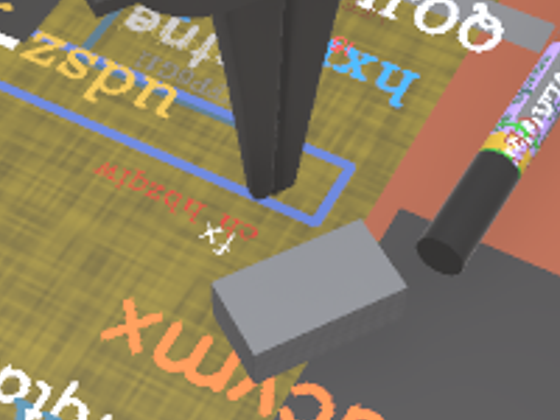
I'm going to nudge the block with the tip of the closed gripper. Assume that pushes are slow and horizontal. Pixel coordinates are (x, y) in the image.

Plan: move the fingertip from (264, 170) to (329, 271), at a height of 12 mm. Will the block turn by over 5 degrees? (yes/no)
yes
